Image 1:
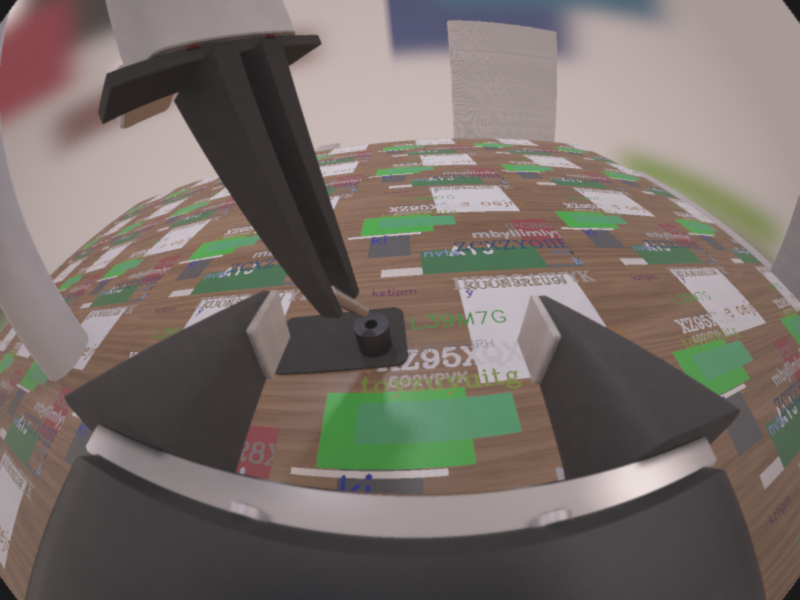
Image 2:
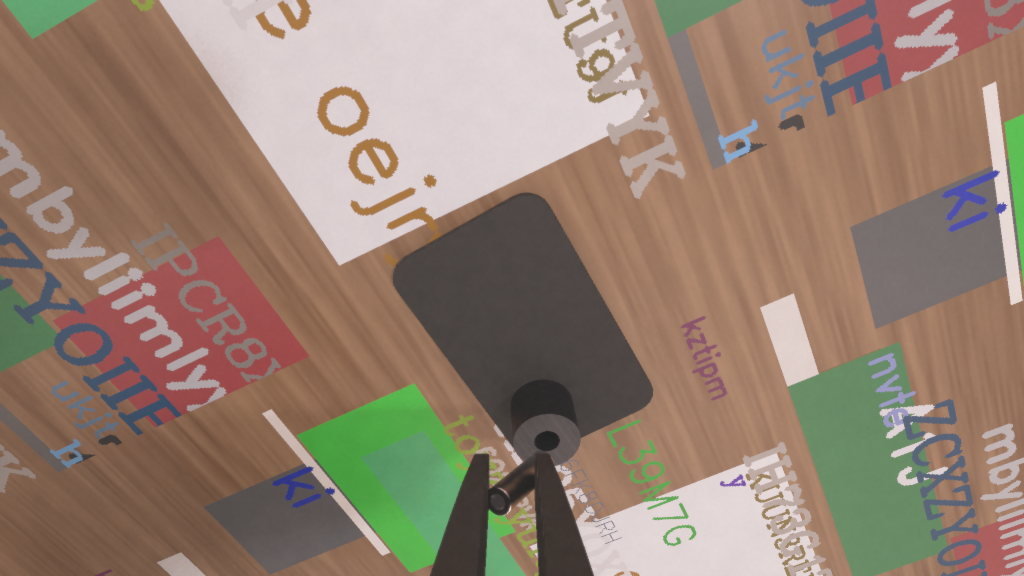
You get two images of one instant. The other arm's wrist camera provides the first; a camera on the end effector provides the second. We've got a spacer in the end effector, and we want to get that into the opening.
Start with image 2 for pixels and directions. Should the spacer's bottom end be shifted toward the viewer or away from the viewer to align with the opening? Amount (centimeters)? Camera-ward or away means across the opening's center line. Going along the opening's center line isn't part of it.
away, 0.14 cm

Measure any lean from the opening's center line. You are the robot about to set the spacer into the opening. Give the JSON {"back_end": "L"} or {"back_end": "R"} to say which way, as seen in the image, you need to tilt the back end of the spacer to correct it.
{"back_end": "R"}

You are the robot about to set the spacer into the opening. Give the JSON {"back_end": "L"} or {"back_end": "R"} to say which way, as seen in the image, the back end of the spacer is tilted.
{"back_end": "L"}

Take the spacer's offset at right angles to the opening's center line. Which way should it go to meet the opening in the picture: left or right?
Right

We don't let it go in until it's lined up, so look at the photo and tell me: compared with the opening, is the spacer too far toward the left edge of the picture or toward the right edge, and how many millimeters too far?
Toward the left edge, 2.0 mm

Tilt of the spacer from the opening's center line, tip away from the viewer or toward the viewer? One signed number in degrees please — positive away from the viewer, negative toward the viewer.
24

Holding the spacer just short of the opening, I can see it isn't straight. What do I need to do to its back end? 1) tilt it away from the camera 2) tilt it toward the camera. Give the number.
1

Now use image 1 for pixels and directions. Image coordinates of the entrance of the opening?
(371, 324)

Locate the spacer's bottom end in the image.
(363, 312)

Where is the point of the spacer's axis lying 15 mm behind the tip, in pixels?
(342, 299)

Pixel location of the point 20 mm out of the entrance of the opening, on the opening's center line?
(364, 292)

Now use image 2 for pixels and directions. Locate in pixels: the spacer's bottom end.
(542, 463)

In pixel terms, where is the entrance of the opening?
(547, 441)

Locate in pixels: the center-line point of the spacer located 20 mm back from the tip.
(504, 495)

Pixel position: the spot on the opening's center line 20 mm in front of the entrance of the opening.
(555, 497)

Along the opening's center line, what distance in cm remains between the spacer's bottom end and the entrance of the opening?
0.96 cm

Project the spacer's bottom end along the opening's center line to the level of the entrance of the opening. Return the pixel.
(538, 438)

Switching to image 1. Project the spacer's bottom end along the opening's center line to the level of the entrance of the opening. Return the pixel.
(366, 326)

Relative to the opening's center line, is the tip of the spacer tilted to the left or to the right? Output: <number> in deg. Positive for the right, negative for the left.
33

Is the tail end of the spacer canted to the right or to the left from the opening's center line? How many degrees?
left, 33°

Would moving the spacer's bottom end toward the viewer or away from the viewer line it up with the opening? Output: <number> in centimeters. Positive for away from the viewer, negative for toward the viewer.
0.11
